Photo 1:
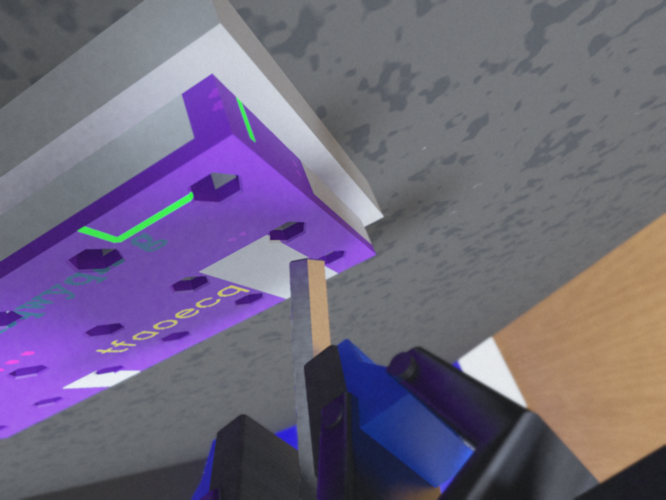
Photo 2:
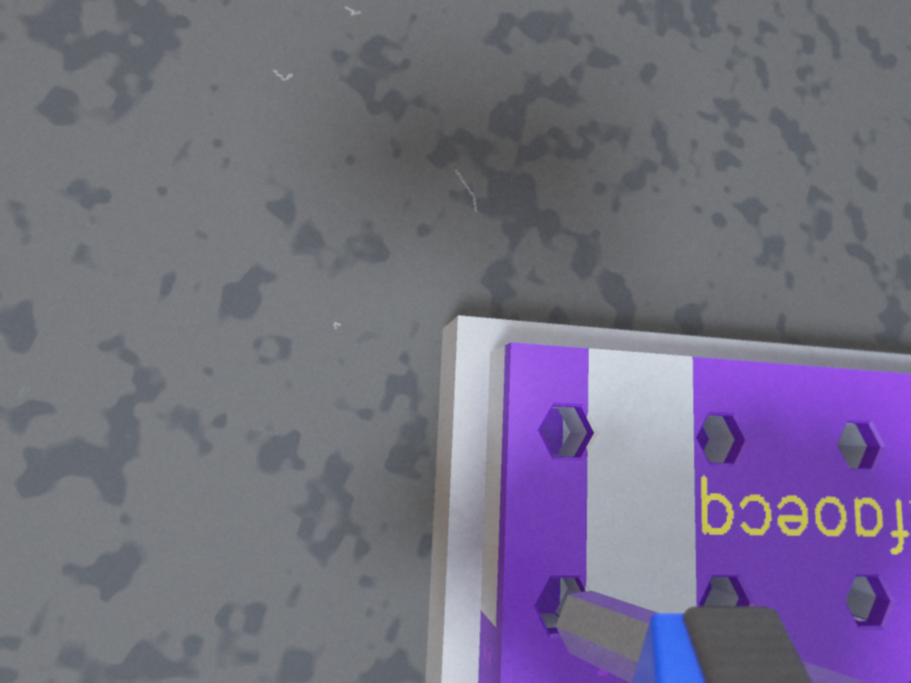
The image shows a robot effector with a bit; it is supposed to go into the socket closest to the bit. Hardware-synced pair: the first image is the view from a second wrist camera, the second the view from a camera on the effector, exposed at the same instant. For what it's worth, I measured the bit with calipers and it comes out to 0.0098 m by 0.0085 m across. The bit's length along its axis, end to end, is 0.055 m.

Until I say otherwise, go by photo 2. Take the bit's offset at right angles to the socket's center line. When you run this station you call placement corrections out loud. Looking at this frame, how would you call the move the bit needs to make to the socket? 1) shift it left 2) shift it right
2
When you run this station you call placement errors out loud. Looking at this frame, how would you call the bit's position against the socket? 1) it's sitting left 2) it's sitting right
1
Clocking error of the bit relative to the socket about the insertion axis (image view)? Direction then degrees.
CCW 2.5 deg
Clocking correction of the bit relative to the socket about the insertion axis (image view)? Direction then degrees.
CW 2.5 deg
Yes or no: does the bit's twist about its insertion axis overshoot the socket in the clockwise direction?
No
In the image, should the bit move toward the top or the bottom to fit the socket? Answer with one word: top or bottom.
bottom
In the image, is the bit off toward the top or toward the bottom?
Top
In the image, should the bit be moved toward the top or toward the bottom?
Bottom
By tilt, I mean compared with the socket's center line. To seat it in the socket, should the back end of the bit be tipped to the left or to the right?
left
